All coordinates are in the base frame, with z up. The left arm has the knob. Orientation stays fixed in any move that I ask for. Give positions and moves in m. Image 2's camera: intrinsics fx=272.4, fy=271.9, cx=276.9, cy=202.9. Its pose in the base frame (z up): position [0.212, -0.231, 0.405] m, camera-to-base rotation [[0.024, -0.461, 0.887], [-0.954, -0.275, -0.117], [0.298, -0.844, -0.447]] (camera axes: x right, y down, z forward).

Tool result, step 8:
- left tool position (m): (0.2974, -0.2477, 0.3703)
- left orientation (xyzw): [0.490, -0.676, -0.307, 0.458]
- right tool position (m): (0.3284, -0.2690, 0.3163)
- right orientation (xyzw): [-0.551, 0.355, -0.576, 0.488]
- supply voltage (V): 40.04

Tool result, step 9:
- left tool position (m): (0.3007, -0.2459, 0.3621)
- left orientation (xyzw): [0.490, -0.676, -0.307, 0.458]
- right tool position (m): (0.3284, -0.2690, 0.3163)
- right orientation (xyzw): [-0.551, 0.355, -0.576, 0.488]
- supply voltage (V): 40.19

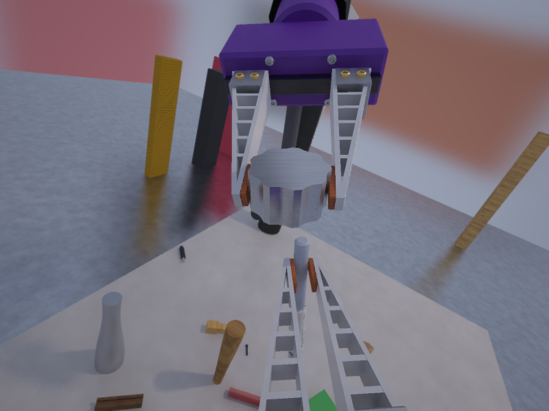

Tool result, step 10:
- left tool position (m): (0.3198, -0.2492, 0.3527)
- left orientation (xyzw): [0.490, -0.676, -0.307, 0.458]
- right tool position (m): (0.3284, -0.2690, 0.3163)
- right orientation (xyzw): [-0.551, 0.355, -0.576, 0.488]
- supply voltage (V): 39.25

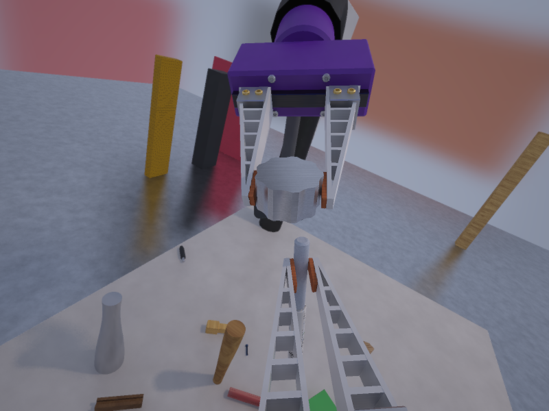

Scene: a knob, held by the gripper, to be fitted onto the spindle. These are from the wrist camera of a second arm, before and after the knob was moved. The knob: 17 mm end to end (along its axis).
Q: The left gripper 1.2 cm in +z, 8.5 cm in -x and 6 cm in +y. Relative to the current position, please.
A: (-0.0850, 0.0600, 0.0120)
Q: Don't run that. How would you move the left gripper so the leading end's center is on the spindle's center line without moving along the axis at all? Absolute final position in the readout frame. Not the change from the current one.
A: (0.3192, -0.2569, 0.3550)
